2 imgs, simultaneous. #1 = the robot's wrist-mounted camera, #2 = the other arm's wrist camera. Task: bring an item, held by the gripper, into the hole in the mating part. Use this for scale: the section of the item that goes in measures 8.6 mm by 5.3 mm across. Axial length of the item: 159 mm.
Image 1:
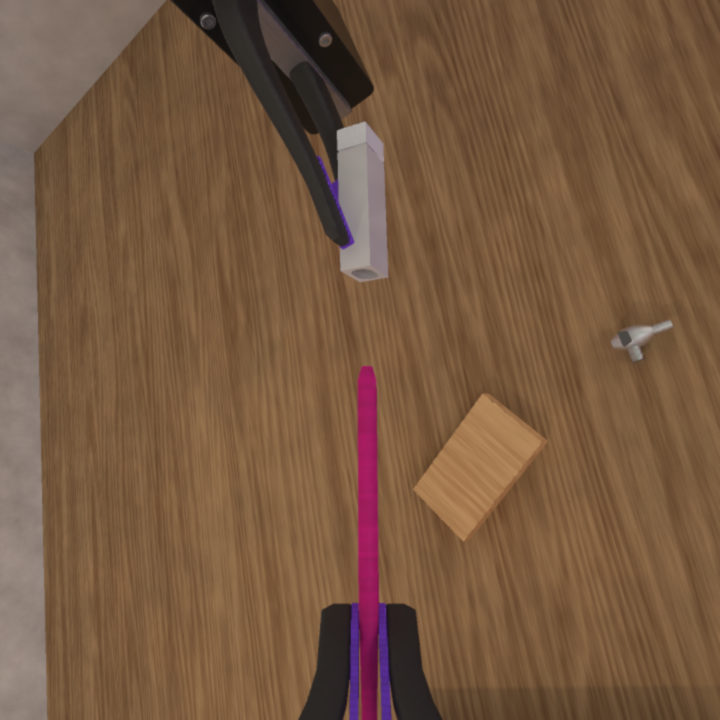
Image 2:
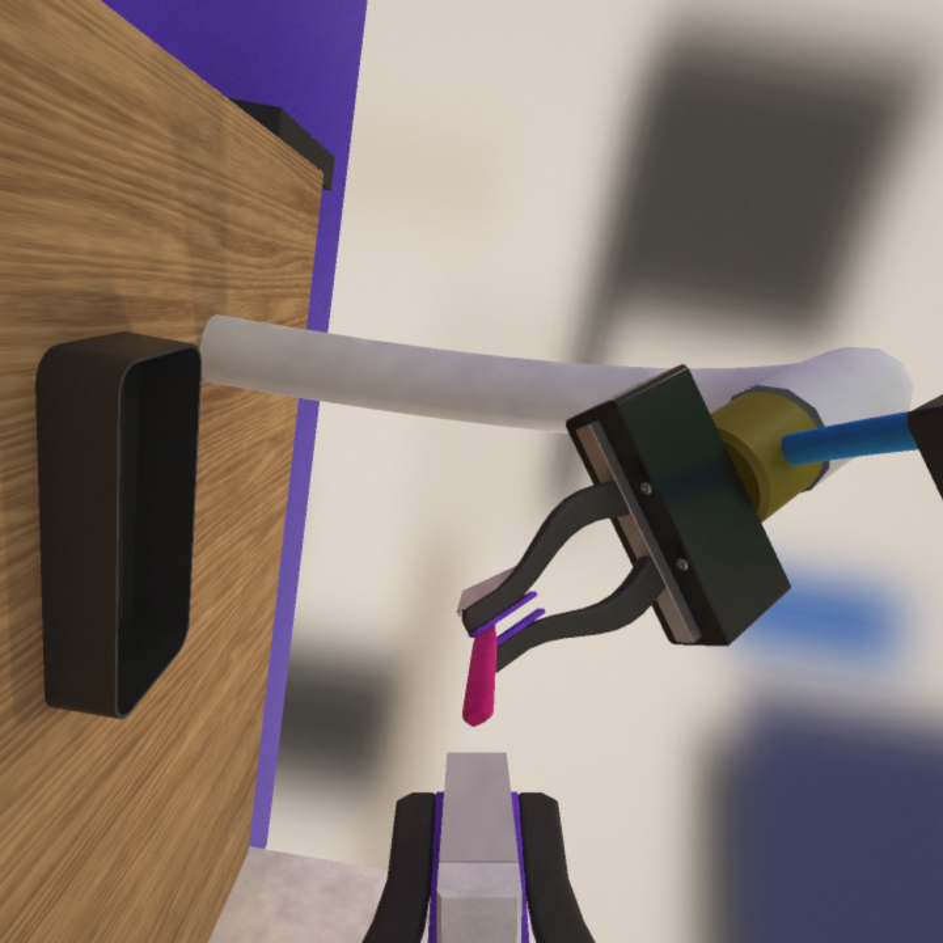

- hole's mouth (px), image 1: (364, 274)
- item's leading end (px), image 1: (366, 367)
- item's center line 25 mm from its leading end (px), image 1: (367, 457)
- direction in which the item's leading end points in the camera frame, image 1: [0.00, -0.98, 0.19]
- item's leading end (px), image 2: (477, 719)
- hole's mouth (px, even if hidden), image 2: (476, 773)
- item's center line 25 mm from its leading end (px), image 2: (480, 682)
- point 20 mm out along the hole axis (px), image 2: (476, 731)
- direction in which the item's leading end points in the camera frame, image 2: [-0.05, 0.07, -1.00]
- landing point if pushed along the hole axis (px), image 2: (478, 774)
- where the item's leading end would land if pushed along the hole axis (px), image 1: (364, 274)

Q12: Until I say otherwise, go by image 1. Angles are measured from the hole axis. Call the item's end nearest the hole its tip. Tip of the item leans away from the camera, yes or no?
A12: Yes

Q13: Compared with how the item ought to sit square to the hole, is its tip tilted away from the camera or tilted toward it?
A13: Away from the camera

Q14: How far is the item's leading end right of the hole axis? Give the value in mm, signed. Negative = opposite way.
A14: -0.3

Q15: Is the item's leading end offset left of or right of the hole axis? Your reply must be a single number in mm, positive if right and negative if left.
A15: -0.3

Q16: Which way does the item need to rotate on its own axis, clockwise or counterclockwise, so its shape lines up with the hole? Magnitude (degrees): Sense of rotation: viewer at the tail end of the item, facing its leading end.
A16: 26° counterclockwise

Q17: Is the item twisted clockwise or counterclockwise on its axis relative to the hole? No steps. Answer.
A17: clockwise

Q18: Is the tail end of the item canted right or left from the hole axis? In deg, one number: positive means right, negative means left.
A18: -1

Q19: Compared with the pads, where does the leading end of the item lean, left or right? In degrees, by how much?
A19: 0°

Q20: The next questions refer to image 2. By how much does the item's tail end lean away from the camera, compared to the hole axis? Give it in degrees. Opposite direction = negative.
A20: 0
